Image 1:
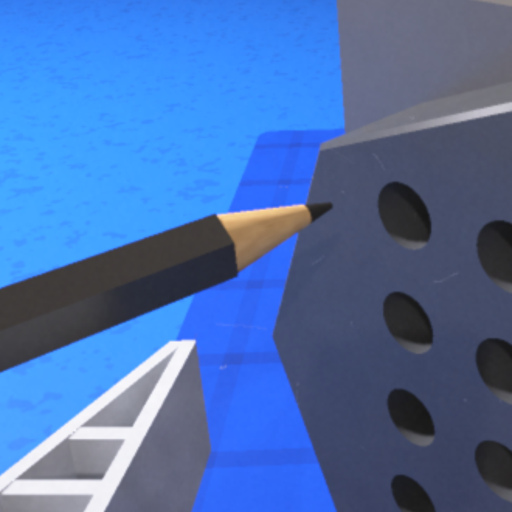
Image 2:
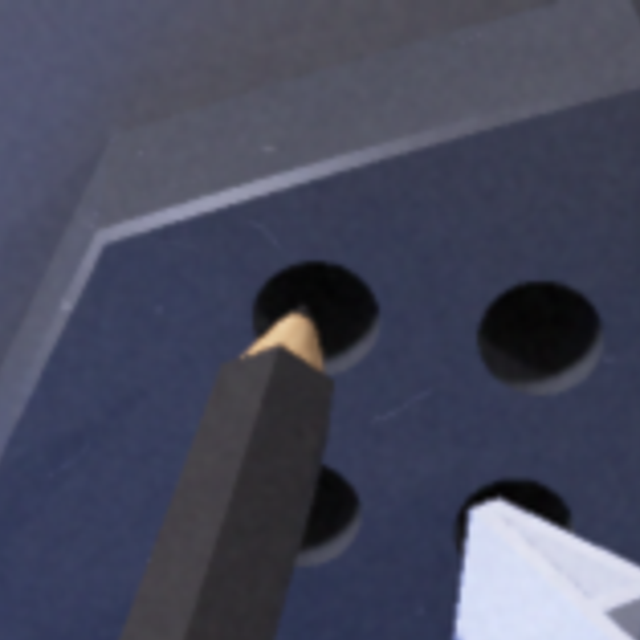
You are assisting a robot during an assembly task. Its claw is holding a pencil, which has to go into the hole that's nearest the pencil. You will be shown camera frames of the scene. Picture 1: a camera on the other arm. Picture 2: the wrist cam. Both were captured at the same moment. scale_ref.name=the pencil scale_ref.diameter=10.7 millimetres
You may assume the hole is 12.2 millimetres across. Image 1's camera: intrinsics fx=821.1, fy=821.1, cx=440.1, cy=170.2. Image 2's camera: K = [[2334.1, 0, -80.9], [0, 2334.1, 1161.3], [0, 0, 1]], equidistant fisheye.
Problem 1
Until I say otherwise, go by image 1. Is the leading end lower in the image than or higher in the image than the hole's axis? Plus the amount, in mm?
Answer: higher, 6.8 mm
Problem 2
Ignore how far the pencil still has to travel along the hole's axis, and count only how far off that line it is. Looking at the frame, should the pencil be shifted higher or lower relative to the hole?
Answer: Lower
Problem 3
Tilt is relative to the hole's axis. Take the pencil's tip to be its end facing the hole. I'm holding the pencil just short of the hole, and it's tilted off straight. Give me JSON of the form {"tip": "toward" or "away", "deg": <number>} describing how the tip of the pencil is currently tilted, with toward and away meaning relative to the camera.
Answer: {"tip": "toward", "deg": 6}
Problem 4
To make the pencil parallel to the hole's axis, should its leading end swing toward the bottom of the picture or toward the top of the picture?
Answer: up
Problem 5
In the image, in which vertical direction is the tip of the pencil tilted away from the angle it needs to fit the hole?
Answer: Down
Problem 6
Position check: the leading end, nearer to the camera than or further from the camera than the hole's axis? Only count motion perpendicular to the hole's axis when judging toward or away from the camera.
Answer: nearer
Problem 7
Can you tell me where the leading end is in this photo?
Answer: x=330, y=205
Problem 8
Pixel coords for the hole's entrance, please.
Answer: x=403, y=215
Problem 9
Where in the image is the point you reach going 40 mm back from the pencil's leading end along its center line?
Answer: x=65, y=304
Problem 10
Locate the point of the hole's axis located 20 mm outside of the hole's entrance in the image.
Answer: x=314, y=263
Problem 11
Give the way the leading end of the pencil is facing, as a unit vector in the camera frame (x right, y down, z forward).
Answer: [0.74, -0.28, 0.60]
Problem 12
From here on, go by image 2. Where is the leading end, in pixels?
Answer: x=303, y=311
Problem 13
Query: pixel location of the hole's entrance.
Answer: x=316, y=319
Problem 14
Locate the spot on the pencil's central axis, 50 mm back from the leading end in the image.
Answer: x=216, y=589
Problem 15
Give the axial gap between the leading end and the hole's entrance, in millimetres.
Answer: 14.2 mm
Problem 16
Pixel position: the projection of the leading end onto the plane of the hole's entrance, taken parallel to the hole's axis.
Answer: x=300, y=250
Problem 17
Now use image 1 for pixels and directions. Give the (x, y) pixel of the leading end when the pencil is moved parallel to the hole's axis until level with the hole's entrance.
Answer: x=394, y=174
